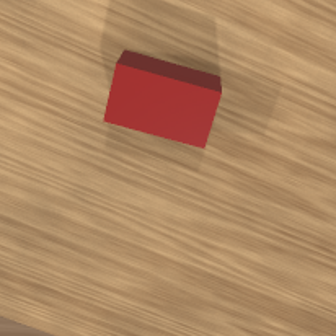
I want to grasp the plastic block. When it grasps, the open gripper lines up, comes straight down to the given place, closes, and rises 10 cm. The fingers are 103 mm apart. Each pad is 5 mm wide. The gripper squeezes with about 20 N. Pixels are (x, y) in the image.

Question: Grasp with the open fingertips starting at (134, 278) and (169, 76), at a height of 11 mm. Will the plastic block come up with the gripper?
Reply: No
